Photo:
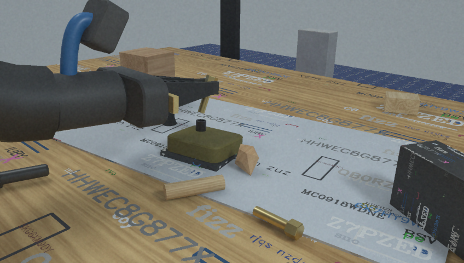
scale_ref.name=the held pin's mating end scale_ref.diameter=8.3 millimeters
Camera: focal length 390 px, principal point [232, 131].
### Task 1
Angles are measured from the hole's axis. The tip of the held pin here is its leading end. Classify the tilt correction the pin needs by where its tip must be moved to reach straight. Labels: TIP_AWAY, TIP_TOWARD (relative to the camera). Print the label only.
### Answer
TIP_AWAY

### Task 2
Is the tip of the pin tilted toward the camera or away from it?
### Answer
toward

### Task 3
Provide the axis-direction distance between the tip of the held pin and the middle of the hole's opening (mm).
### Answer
9.3

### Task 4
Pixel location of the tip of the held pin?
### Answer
[201, 112]

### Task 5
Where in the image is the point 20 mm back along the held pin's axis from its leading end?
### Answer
[206, 96]

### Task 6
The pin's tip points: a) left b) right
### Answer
a

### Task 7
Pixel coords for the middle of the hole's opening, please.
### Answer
[201, 120]

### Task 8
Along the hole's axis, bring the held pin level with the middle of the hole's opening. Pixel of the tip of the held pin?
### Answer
[200, 120]

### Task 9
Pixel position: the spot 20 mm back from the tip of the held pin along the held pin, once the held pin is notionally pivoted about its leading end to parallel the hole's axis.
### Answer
[201, 95]

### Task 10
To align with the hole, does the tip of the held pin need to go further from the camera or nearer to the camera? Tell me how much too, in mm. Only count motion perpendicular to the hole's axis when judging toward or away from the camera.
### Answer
Hard to tell from this view: probably between 12.0 mm nearer and 6.0 mm further. I'd look again from closer, or from another side.
